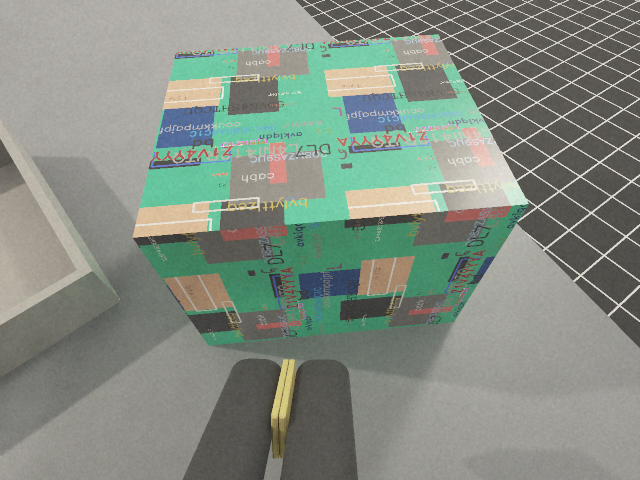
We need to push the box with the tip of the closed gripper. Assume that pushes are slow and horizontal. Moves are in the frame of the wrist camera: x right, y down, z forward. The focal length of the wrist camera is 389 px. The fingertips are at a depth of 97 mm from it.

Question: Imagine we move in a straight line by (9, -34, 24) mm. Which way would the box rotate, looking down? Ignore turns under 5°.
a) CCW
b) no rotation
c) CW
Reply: b

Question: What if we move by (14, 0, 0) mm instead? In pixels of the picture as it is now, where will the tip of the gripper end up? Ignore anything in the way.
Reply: (346, 376)
